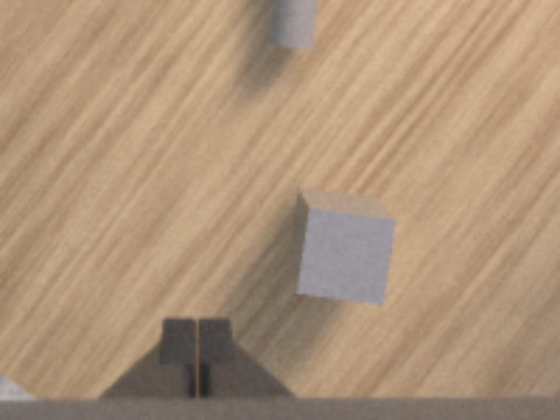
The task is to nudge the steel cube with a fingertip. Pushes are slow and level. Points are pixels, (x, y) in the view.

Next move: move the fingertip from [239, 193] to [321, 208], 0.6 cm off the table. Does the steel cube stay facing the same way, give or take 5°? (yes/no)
no
